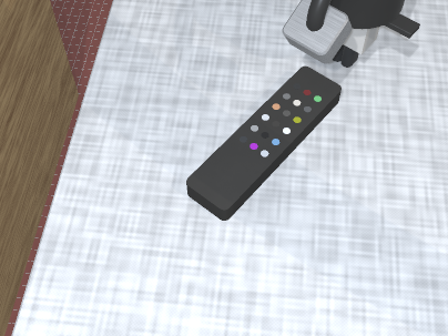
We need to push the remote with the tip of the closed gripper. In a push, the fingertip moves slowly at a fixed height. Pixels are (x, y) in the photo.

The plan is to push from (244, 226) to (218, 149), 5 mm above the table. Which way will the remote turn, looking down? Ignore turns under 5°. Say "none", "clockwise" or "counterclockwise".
clockwise
